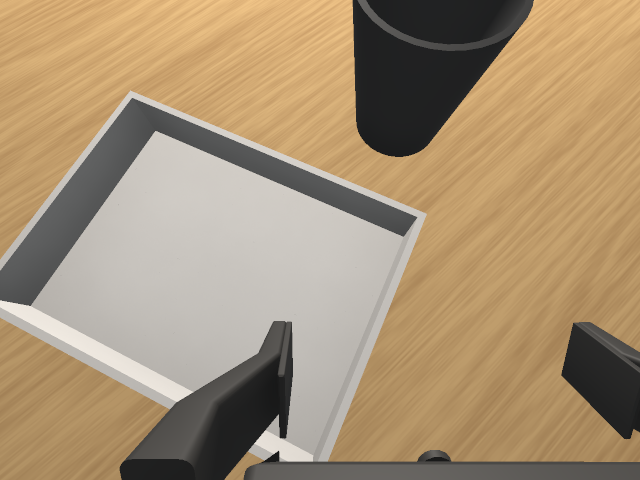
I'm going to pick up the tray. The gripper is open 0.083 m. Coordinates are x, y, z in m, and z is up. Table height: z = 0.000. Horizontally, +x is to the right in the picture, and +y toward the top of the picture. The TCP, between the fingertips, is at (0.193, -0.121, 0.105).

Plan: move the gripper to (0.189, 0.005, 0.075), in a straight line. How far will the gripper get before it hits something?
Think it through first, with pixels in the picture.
Path of the gripper's tip: (429, 348) to (379, 83)
Height above the table: 0.105 m to 0.075 m
After 0.121 m, a finger hits the cup at (470, 75).
Answer: About 0.121 m

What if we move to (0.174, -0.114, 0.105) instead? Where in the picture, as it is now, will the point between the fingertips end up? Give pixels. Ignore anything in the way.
(365, 323)

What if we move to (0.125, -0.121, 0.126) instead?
(179, 346)

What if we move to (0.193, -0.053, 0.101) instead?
(408, 157)

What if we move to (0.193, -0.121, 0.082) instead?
(410, 350)

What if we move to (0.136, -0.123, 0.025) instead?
(273, 356)

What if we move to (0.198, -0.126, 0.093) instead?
(434, 366)

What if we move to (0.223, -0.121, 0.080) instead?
(491, 350)
